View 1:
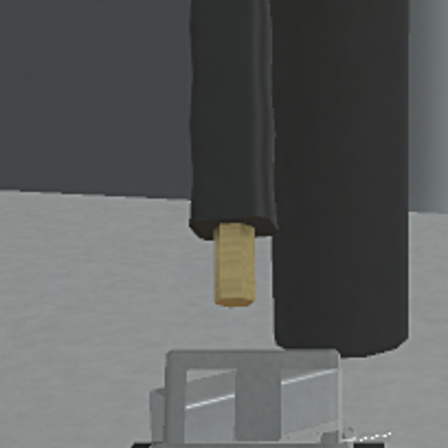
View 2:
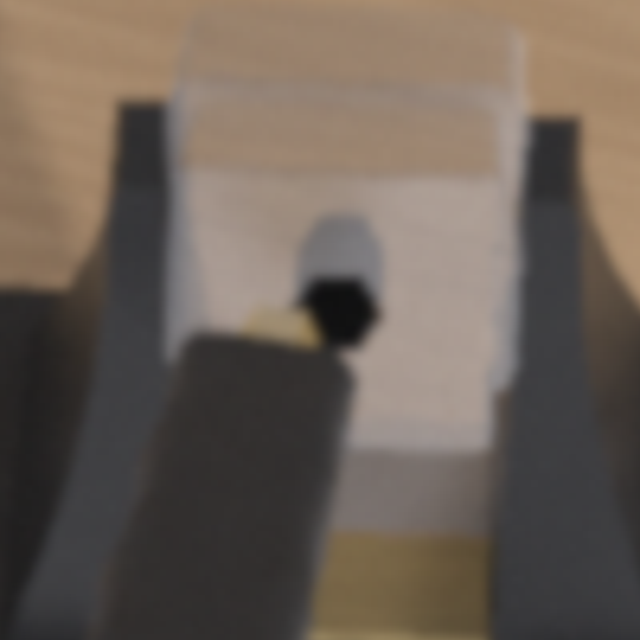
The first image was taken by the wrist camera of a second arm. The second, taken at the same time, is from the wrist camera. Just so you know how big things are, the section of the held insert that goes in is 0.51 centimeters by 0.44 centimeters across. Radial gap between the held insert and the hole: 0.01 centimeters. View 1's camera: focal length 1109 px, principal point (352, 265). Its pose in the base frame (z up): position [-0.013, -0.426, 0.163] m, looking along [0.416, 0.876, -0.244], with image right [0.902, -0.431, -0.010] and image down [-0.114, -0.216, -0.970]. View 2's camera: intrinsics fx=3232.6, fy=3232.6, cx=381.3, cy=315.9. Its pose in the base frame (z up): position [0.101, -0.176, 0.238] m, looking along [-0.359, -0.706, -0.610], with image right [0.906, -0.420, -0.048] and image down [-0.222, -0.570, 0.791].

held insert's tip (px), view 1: (235, 302)
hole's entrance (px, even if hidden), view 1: (258, 360)
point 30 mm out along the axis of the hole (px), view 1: (263, 117)
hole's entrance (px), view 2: (336, 313)
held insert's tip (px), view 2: (277, 341)
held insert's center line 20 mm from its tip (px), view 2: (238, 488)
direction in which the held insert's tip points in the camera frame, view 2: [0.07, -0.37, 0.93]
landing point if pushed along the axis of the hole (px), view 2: (284, 288)
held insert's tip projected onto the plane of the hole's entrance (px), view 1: (233, 362)
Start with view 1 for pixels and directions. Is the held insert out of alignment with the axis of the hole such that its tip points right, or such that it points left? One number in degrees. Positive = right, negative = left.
+2
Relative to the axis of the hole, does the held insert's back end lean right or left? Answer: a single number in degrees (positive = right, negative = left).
-2
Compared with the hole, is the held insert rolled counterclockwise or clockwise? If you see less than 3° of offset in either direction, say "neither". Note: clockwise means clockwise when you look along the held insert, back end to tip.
clockwise
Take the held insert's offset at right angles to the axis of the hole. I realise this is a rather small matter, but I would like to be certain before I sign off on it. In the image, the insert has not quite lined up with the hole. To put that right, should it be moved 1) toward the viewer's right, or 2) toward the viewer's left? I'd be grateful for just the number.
1
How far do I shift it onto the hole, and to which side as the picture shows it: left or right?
3.0 mm to the right
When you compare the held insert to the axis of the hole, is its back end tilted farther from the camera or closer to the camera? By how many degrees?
4° farther
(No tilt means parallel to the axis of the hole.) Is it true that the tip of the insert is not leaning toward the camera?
No
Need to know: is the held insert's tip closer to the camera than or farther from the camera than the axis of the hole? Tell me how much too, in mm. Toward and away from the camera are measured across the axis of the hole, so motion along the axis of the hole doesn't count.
1.8 mm farther
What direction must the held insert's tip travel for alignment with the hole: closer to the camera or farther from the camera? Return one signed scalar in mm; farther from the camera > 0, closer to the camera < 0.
-1.8
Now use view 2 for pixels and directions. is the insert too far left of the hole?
yes
